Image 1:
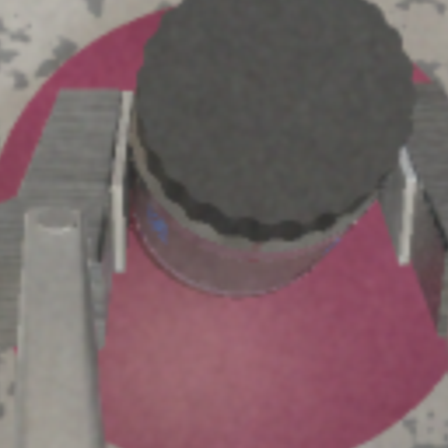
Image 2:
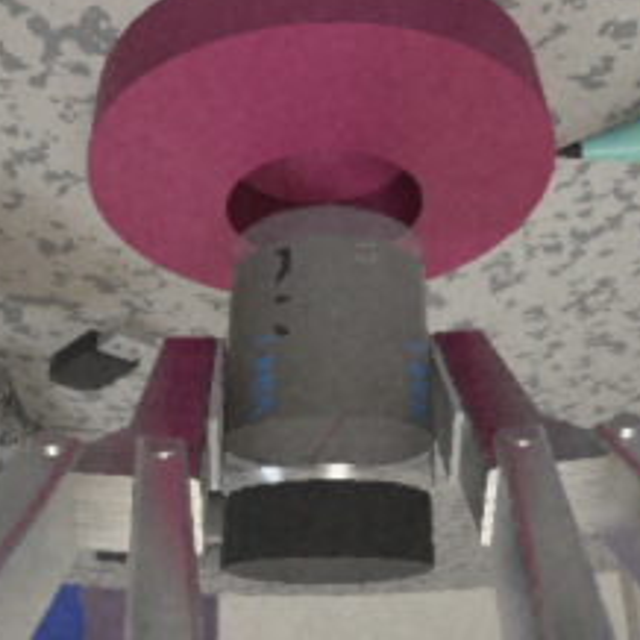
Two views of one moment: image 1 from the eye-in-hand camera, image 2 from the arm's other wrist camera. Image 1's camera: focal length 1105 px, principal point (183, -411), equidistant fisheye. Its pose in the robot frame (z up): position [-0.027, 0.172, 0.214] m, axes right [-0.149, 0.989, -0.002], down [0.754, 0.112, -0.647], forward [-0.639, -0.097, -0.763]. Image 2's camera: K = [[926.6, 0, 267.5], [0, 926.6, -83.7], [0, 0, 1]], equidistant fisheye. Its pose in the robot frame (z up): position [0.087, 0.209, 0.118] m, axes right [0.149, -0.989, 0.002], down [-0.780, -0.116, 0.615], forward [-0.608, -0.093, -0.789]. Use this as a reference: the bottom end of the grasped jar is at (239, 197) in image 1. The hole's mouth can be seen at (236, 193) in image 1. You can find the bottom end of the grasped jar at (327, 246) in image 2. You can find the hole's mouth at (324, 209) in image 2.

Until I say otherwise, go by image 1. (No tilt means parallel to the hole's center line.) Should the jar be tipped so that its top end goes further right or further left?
left

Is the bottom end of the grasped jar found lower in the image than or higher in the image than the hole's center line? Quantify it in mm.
lower, 2.3 mm

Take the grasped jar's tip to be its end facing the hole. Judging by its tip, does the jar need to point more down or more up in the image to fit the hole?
up

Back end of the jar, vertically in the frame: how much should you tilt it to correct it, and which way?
3°, down

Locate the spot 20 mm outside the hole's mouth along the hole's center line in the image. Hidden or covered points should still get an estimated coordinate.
(241, 174)

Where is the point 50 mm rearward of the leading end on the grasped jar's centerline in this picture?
(269, 114)

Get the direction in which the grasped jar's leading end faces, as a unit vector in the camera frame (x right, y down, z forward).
[-0.03, 0.69, 0.72]

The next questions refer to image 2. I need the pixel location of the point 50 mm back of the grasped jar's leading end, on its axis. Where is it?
(327, 512)

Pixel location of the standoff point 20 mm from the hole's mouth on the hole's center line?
(329, 300)

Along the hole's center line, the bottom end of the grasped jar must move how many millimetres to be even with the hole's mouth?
9.7 mm

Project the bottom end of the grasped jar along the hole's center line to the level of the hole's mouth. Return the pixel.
(325, 203)

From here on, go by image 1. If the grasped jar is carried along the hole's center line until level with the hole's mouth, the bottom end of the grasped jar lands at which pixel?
(236, 206)

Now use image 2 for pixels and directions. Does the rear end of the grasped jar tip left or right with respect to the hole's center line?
left

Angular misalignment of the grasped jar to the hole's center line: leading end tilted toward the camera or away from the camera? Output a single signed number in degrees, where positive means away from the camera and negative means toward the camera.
-3
